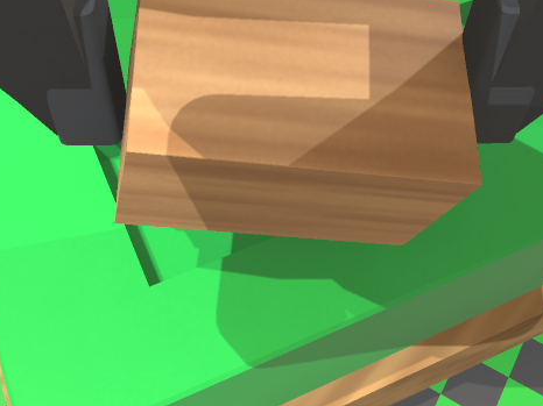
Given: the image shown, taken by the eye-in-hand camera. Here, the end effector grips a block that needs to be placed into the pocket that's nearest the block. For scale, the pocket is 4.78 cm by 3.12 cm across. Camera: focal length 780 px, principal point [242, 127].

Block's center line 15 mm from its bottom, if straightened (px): [265, 92]
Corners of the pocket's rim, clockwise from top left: [91, 142], [324, 61], [405, 184], [149, 286]
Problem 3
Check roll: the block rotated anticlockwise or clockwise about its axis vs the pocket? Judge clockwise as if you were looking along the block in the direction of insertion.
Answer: Clockwise
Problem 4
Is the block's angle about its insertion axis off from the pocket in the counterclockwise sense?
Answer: No.
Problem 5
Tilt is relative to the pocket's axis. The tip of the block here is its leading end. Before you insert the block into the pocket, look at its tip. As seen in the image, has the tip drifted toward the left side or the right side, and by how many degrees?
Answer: The left side, 12 degrees
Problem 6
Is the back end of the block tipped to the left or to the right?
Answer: right
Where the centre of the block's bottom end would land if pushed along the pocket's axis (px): [261, 195]
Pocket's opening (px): [245, 162]
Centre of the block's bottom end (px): [263, 150]
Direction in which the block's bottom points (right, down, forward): [-0.20, 0.42, 0.88]
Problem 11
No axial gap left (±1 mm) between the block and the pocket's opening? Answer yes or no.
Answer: No
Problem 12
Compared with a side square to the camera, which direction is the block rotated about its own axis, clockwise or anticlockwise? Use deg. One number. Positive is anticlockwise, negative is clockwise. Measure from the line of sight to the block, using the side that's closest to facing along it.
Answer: 26
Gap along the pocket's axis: 0.0140 m
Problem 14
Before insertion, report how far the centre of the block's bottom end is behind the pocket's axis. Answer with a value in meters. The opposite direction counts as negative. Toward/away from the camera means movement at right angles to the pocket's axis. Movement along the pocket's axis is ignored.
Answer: -0.0068
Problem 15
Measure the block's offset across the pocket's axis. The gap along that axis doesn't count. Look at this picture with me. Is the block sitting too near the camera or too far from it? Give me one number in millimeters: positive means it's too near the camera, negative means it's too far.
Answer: +6.8 mm
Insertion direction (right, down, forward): [0.00, 0.59, 0.81]
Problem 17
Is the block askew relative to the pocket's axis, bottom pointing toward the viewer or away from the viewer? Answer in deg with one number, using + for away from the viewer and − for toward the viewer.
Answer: 10
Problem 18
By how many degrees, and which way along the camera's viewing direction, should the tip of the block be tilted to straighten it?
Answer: 10° toward the camera
